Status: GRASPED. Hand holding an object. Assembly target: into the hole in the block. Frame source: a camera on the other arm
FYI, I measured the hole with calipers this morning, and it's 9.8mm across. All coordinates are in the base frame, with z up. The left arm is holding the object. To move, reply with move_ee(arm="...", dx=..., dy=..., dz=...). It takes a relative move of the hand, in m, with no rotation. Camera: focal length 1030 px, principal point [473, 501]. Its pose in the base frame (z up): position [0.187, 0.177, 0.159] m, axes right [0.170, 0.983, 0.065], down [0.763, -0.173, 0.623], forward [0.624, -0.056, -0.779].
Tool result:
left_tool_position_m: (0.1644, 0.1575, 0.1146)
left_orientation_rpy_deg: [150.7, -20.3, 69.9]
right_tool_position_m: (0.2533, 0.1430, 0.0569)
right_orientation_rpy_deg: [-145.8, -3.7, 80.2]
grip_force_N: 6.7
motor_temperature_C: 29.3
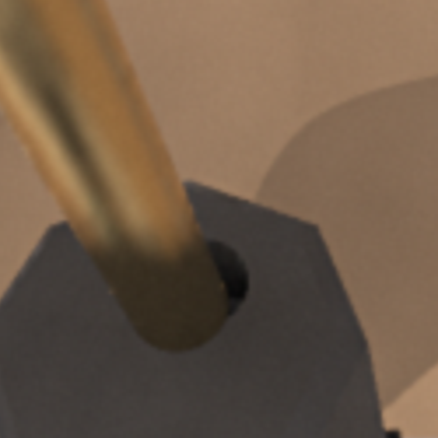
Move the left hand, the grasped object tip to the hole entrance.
move_ee(arm="left", dx=-0.0009, dy=0.0015, dz=-0.0026)
